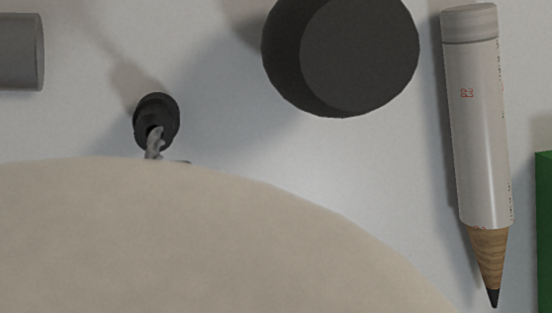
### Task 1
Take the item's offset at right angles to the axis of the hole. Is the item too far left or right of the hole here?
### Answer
right
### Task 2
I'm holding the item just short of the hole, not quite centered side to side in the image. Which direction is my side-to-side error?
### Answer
Rightward.
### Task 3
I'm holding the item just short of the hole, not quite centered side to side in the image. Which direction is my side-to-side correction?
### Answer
Leftward.
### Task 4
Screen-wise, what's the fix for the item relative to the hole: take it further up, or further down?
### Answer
Take it further down on the screen.
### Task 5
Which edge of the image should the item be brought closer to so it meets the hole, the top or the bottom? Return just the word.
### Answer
bottom
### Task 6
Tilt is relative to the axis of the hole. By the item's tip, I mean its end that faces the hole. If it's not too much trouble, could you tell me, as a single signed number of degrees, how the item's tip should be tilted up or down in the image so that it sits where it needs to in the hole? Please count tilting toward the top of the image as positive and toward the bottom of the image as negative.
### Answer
-3°
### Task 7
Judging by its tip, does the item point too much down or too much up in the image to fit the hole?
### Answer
up
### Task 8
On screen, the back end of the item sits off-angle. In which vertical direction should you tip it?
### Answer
Up
